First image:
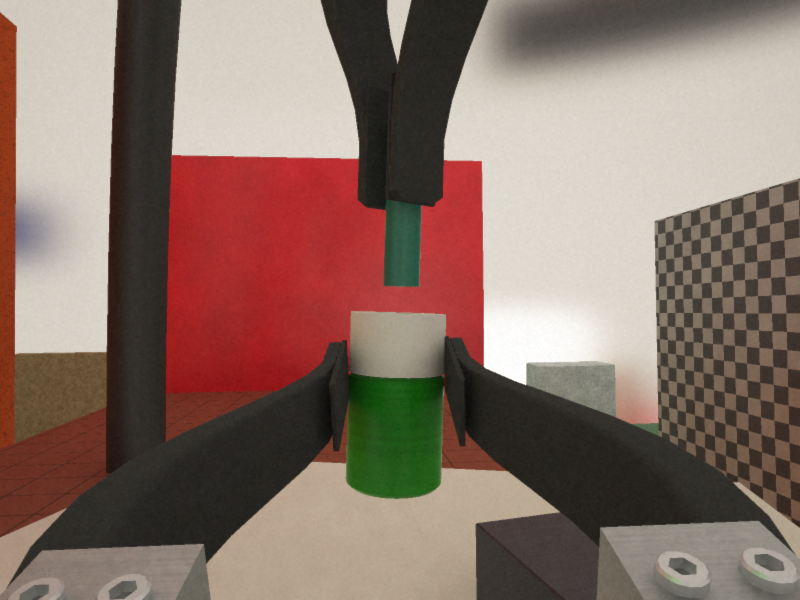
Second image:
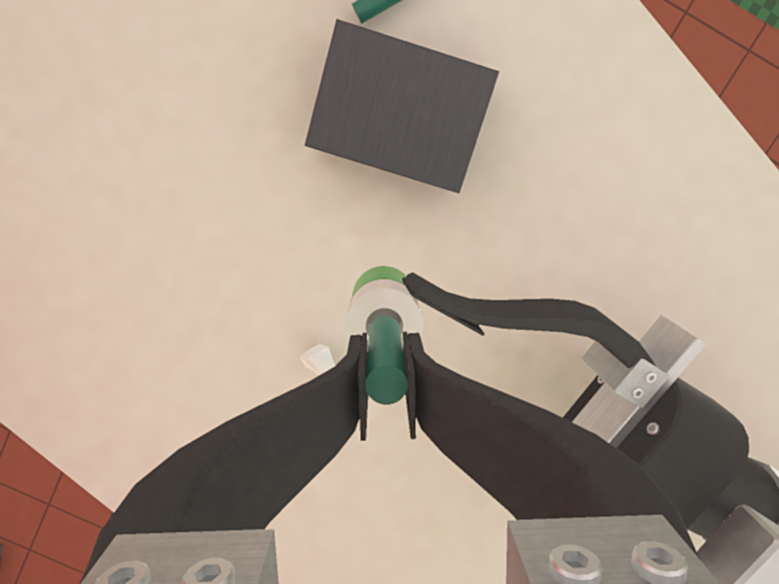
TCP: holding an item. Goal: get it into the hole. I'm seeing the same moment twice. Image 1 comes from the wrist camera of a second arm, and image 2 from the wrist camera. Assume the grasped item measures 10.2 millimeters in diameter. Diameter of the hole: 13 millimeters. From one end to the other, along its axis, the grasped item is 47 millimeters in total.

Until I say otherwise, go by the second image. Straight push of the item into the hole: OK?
Yes. It's lined up and straight, so slide it straight in.
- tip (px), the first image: (401, 286)
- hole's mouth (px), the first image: (398, 313)
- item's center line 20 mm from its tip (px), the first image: (403, 215)
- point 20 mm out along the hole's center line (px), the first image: (400, 242)
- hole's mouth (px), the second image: (384, 326)
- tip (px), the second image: (384, 330)
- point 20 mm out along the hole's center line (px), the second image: (385, 344)
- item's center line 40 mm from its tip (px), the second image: (386, 375)
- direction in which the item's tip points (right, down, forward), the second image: [-0.02, -0.21, 0.98]
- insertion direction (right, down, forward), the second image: [-0.02, -0.21, 0.98]
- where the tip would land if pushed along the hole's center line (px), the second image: (384, 324)
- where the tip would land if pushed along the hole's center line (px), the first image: (400, 313)
